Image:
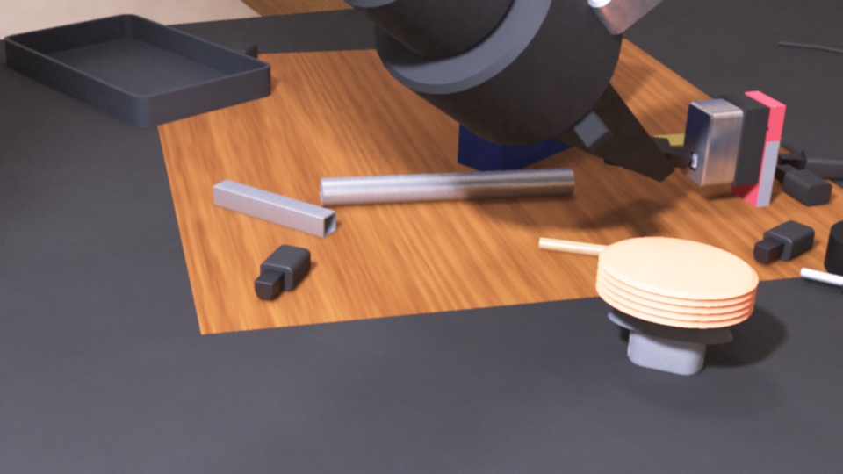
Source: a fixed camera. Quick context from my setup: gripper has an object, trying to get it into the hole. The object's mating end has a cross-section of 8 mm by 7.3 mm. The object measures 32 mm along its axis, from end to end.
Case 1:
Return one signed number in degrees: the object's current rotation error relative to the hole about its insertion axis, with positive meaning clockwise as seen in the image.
25.2

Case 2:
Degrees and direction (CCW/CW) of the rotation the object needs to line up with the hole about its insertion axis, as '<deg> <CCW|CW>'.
25.2 CCW

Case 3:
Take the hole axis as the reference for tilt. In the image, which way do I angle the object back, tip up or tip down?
Tip up

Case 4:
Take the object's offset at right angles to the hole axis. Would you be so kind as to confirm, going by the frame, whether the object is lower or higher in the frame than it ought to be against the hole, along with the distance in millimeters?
Higher, 1.7 mm
